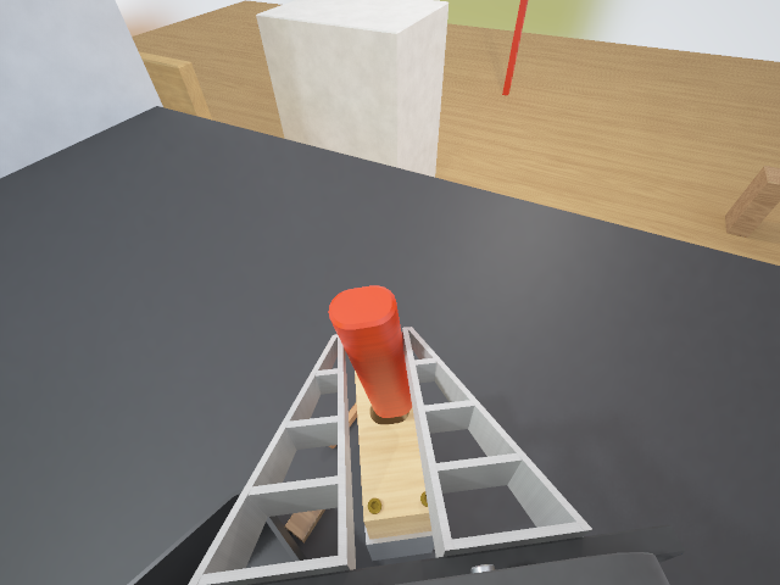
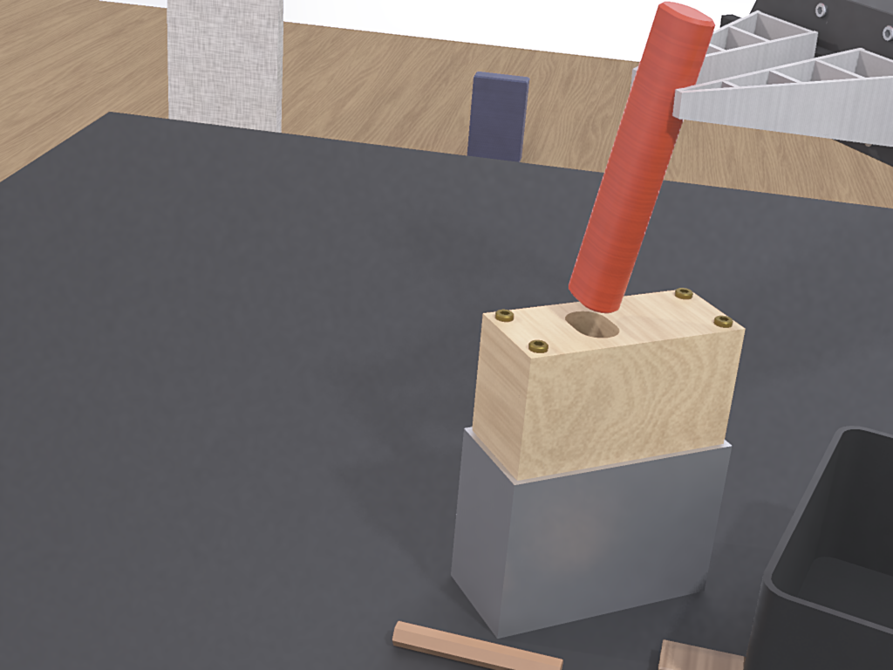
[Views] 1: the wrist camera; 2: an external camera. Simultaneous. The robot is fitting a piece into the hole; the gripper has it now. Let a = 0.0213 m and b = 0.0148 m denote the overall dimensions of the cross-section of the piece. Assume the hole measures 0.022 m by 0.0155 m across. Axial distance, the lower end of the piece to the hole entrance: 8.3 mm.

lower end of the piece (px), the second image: (592, 299)
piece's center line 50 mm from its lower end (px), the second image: (637, 164)
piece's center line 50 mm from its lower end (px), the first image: (381, 368)
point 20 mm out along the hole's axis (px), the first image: (388, 393)
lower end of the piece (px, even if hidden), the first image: (393, 403)
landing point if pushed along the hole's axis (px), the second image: (589, 321)
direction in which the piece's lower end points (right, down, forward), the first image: [0.10, 0.54, 0.83]
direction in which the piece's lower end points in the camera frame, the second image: [-0.24, 0.86, 0.45]
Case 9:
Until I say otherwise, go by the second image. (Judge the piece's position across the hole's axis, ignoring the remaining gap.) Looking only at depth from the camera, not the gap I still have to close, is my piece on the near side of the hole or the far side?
It's on the far side.
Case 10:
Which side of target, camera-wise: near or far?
Far.
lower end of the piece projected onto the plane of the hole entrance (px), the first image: (393, 410)
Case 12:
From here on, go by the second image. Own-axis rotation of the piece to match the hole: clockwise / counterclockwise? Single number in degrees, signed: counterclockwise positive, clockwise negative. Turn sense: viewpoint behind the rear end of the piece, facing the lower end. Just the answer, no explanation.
0
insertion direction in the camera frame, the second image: [-0.07, 0.90, 0.43]
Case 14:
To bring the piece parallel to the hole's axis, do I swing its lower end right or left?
right
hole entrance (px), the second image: (592, 324)
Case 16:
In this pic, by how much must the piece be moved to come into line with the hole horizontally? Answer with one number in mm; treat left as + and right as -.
-1 mm
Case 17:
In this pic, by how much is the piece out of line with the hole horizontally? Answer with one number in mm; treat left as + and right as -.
+1 mm
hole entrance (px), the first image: (389, 410)
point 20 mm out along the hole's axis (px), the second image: (599, 270)
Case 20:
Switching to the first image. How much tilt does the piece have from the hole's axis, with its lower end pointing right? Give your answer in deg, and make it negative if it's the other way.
5
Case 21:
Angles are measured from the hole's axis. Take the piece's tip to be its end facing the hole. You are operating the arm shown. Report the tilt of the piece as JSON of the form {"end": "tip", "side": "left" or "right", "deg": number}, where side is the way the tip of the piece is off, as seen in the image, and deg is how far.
{"end": "tip", "side": "right", "deg": 5}
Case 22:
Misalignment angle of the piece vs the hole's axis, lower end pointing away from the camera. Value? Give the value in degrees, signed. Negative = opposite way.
8
